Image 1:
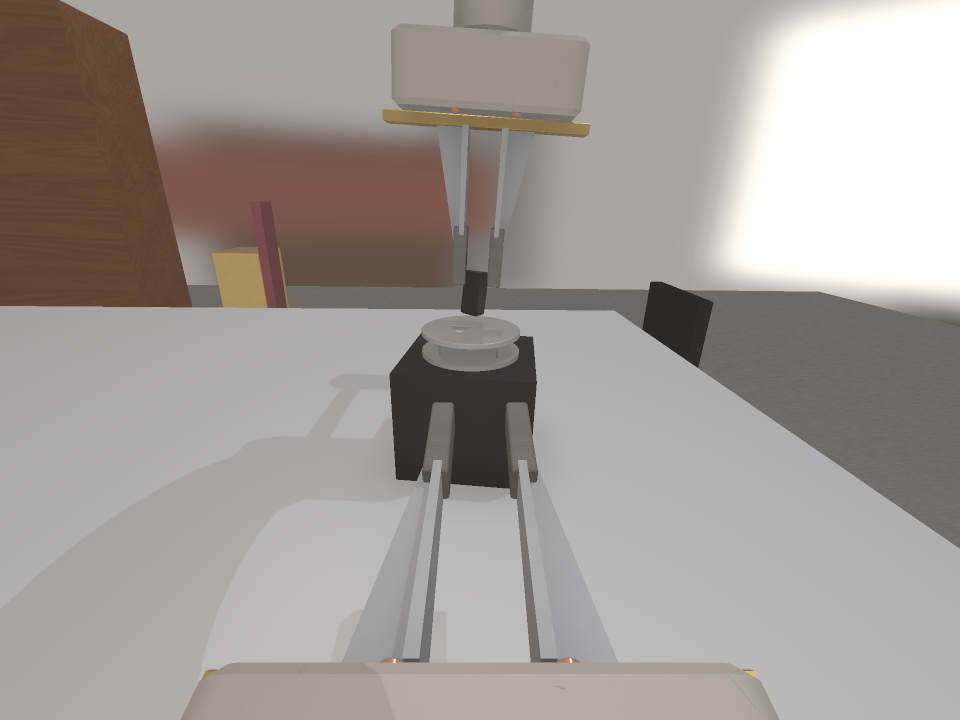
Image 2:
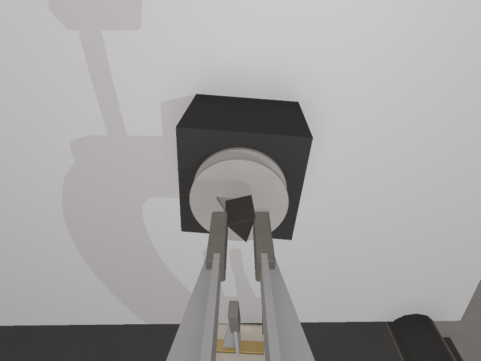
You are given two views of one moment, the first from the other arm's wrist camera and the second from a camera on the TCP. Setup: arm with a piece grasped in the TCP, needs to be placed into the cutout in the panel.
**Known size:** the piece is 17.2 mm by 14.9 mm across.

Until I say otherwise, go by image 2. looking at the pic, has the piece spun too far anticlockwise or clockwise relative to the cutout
anticlockwise

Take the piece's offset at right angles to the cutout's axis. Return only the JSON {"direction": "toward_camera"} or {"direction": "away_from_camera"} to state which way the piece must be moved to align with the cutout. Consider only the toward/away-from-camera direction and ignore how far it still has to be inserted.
{"direction": "away_from_camera"}

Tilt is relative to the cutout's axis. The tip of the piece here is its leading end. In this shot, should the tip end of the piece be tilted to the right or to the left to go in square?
It should be tilted to the right.

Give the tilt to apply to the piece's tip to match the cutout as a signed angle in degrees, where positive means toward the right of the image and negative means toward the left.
+4°

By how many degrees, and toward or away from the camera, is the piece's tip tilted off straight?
9 degrees, away from the camera.

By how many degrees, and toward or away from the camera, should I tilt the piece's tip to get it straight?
9 degrees, toward the camera.
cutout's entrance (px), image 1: [460, 328]
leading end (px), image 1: [473, 314]
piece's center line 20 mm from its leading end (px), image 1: [476, 286]
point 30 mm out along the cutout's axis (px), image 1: [460, 284]
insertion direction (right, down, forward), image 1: [-0.02, 0.93, 0.36]
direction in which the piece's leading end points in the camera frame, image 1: [-0.12, 0.97, 0.23]
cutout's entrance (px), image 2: [228, 204]
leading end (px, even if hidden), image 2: [240, 203]
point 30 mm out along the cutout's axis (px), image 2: [224, 233]
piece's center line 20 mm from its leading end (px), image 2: [241, 219]
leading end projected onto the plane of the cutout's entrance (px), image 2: [240, 196]
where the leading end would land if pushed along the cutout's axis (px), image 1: [473, 325]

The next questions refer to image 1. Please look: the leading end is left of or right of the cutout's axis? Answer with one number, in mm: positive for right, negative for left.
8.9

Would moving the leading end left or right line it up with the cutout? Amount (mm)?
8.9 mm left
